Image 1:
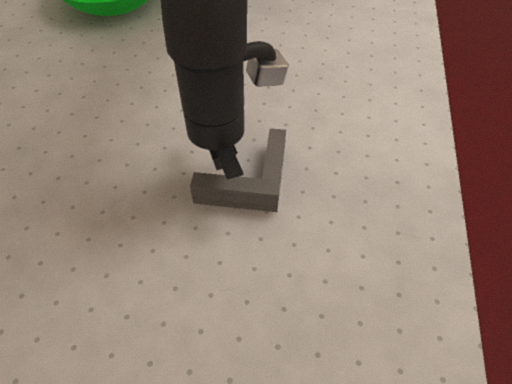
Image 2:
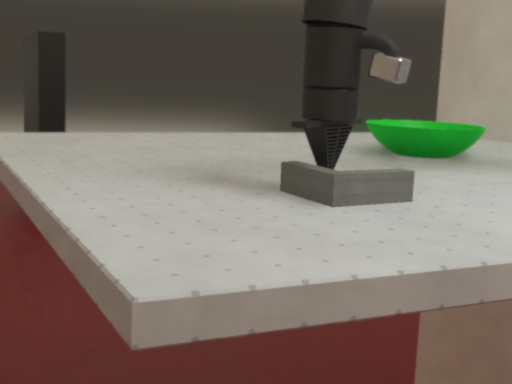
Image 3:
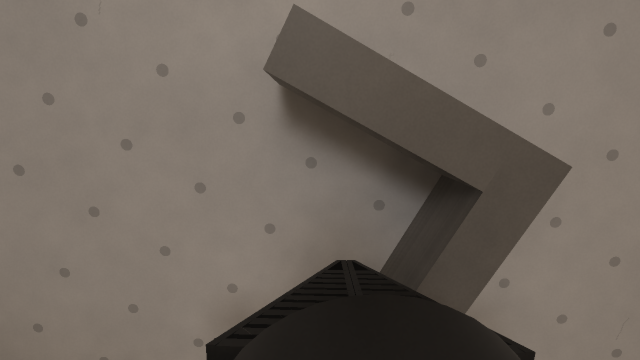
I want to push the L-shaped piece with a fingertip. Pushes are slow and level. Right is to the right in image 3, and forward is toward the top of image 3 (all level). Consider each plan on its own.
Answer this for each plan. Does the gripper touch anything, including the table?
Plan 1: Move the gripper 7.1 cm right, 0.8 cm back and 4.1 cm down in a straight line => Yes.
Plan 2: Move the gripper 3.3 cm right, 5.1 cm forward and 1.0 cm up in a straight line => Yes.
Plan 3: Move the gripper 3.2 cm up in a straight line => No.
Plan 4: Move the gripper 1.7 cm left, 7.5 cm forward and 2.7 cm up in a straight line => No.
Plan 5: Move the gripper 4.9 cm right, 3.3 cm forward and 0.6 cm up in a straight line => Yes.
